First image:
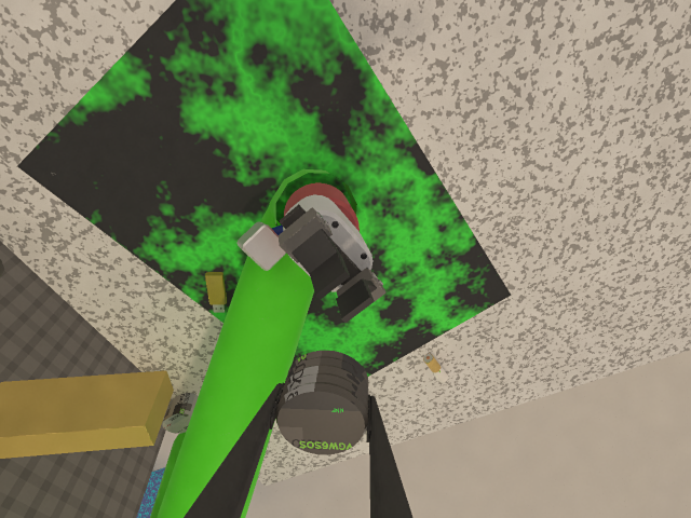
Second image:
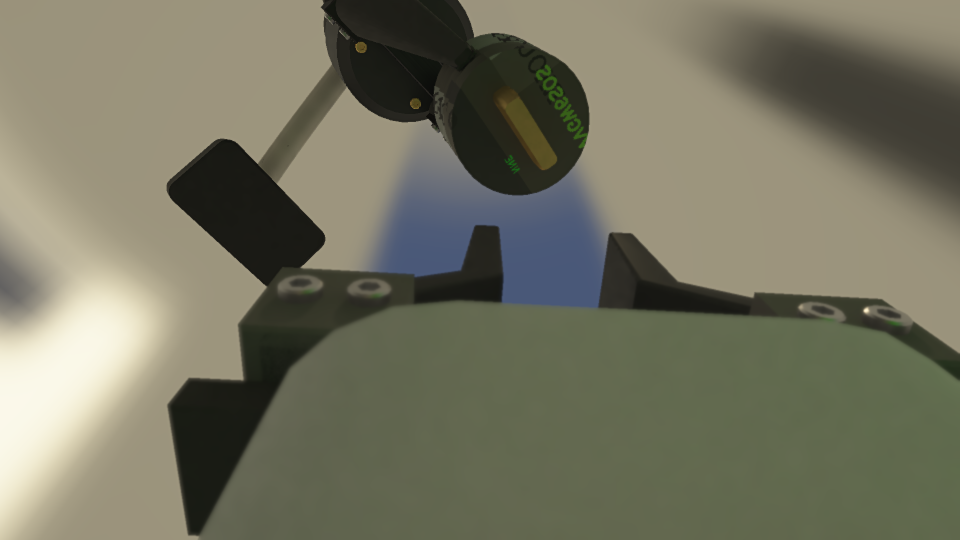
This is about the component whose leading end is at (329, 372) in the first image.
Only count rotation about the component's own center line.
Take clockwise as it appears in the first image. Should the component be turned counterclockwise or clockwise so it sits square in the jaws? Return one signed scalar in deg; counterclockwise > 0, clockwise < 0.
-7
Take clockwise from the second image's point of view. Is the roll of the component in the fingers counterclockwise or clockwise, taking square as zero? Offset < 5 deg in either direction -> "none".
clockwise
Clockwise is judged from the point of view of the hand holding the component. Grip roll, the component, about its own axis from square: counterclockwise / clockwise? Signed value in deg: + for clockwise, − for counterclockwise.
-7
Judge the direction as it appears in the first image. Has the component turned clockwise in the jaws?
no
